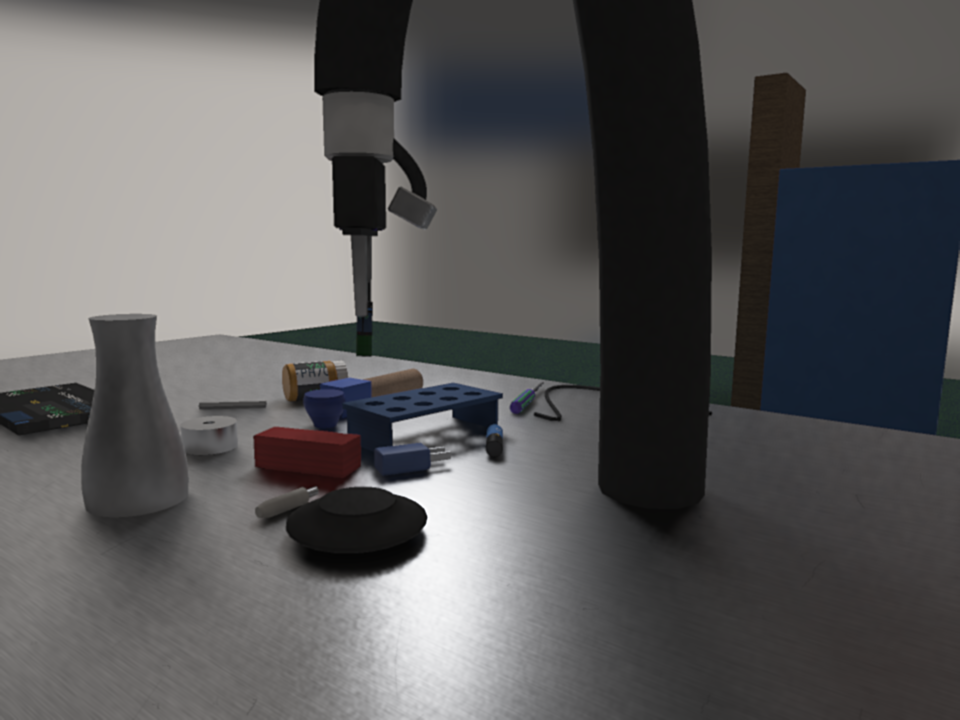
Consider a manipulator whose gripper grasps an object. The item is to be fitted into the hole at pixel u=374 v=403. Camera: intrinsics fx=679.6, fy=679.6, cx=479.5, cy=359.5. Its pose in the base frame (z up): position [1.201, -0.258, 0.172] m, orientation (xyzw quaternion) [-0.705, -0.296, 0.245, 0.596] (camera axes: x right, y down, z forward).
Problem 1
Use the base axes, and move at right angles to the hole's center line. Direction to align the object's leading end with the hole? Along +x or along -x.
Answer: +x
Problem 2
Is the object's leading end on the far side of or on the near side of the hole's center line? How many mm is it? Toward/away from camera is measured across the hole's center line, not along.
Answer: Unclear from this view: probably between 33.0 mm to the far side and 48.0 mm to the far side. I'd look again from closer, or from another side.
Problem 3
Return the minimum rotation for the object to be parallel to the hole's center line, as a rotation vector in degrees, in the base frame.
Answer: [7, 6, 0]
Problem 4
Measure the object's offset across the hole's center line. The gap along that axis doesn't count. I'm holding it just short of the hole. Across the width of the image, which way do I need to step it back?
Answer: To the right.
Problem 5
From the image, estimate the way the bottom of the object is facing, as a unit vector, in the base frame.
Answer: [0.10, -0.12, -0.99]
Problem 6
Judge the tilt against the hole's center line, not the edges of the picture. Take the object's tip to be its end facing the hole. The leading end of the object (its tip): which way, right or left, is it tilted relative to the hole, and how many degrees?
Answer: Left, 2°
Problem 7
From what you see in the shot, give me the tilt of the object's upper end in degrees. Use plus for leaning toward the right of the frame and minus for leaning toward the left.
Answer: 2°
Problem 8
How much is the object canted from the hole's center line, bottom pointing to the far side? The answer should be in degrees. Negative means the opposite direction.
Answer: -9
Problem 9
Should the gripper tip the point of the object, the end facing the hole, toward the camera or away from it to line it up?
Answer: Away from it
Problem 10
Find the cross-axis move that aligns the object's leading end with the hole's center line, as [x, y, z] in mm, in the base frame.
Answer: [35.7, -14.6, 0.0]
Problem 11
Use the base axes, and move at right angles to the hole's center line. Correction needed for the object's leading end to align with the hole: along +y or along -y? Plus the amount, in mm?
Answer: -y, 14.6 mm
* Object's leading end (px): [363, 356]
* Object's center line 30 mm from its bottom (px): [364, 323]
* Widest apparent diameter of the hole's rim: 20 px
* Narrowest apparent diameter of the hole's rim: 5 px
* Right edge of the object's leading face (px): [371, 356]
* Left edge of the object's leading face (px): [355, 356]
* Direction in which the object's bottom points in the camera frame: [-0.03, 1.00, 0.01]
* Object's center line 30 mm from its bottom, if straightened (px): [363, 323]
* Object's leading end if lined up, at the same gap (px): [374, 363]
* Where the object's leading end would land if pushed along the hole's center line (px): [364, 394]
